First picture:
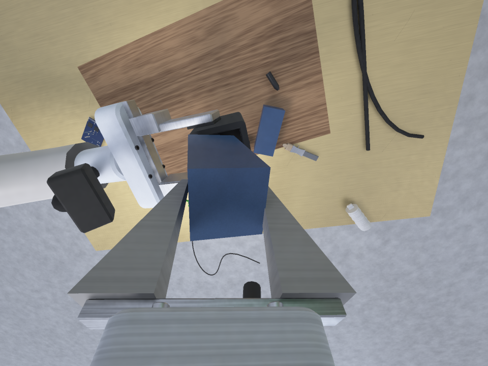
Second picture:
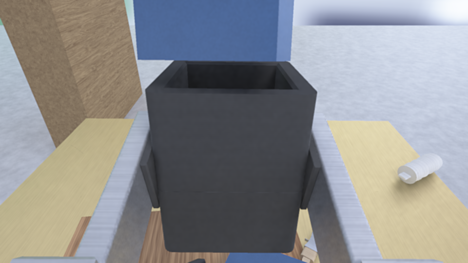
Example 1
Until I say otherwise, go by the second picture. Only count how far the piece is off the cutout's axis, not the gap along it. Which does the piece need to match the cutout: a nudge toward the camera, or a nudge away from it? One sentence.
It needs a nudge away from the camera.

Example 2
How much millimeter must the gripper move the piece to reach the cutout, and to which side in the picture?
2.3 mm to the right

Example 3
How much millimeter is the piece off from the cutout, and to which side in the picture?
2.3 mm to the left

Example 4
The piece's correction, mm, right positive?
2.3 mm

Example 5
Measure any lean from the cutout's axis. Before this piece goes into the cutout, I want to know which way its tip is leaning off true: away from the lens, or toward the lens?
Toward the lens
